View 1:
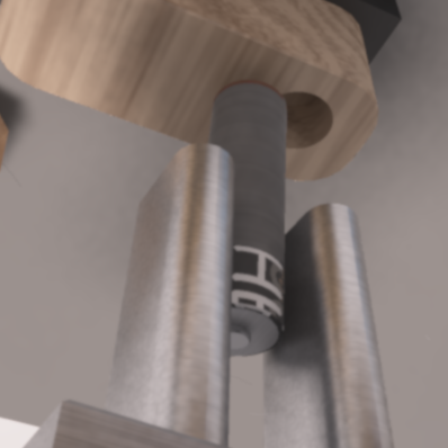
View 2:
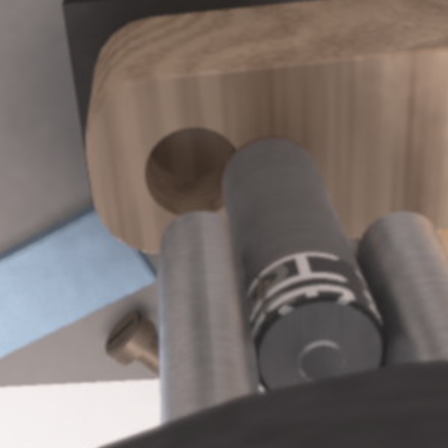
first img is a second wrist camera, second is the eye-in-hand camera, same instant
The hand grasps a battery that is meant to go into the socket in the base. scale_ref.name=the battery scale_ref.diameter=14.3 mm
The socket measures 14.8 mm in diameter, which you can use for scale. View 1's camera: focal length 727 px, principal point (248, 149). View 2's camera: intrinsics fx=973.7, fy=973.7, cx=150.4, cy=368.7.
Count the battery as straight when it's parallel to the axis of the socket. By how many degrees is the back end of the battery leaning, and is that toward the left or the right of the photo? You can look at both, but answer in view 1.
3°, toward the left.

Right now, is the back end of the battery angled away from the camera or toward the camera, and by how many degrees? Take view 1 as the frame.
Away from the camera, 3 degrees

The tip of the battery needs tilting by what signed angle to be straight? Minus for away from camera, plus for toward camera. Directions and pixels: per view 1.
-3°

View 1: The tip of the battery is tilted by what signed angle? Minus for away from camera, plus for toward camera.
+3°

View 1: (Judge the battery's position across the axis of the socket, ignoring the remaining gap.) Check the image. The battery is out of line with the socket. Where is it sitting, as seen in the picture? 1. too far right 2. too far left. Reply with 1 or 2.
2

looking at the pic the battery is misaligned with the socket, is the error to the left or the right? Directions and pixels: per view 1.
to the left

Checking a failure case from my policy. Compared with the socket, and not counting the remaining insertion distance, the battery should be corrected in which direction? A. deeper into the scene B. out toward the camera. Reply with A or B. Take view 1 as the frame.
A

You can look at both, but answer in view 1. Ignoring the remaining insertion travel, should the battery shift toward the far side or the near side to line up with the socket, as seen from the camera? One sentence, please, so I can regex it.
It should shift toward the far side.

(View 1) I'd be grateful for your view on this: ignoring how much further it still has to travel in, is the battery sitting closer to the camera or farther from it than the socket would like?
closer
